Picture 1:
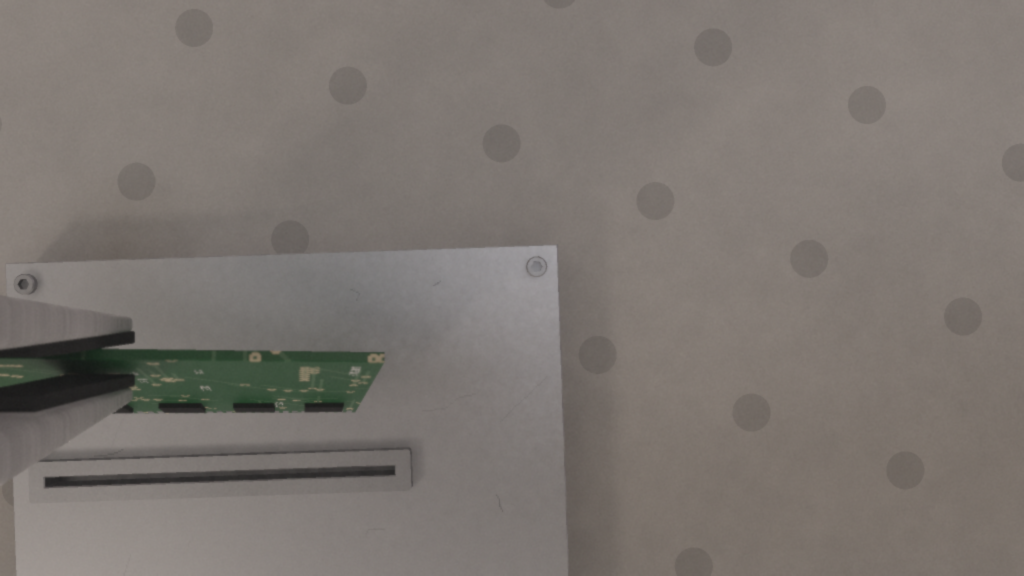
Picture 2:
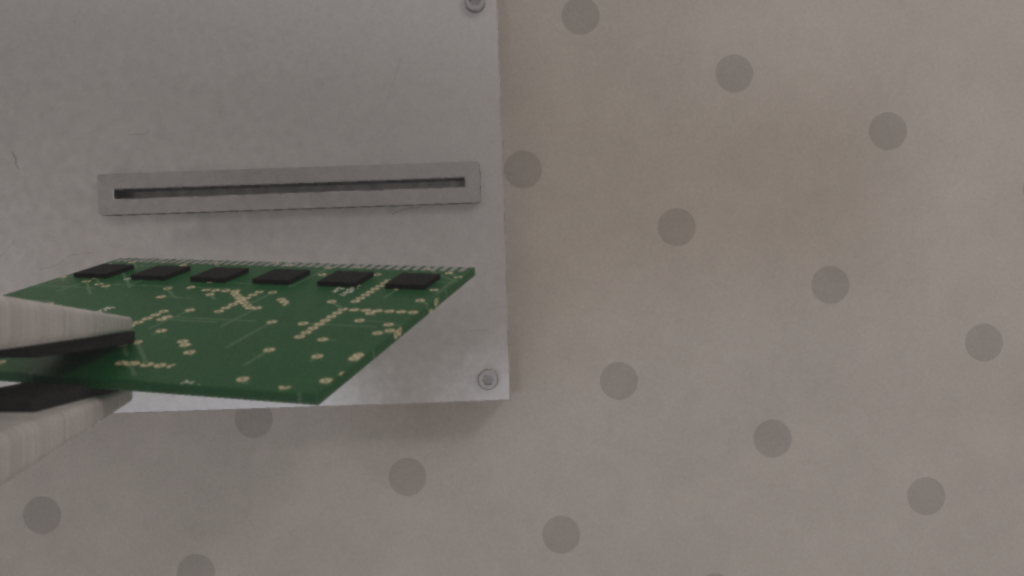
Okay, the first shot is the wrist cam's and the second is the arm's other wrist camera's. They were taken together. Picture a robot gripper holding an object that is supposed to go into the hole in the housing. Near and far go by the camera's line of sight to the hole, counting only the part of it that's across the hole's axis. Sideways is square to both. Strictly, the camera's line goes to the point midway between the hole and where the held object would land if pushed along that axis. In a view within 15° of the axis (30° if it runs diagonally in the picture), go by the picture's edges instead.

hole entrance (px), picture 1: (219, 476)
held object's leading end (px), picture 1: (156, 409)
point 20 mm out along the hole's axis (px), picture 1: (186, 497)
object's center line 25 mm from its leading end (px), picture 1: (134, 394)
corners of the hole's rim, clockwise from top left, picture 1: (49, 477), (389, 466), (389, 475), (50, 487)
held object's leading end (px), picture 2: (288, 265)
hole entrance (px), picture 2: (288, 188)
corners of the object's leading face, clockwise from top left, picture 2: (129, 257), (465, 267), (466, 274), (131, 264)
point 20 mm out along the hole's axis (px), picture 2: (263, 176)
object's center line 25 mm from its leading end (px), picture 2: (221, 296)
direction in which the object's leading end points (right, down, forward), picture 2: [0.25, -0.26, 0.93]
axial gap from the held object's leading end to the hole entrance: 21.6 mm
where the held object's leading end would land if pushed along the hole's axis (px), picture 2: (313, 268)
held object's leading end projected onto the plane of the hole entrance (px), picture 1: (195, 396)

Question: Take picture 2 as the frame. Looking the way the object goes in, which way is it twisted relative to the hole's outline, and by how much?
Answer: Clockwise, 2°

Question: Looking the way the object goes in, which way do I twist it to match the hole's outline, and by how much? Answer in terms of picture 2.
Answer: Counterclockwise, 2°

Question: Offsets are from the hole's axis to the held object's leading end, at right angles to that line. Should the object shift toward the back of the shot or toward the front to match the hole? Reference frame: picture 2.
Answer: Toward the back

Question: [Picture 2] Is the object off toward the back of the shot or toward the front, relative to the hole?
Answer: Toward the front

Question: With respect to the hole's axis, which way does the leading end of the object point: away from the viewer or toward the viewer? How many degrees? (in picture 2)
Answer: 10° toward

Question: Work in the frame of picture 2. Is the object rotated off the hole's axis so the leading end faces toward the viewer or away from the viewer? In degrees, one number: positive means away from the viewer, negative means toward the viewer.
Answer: -10
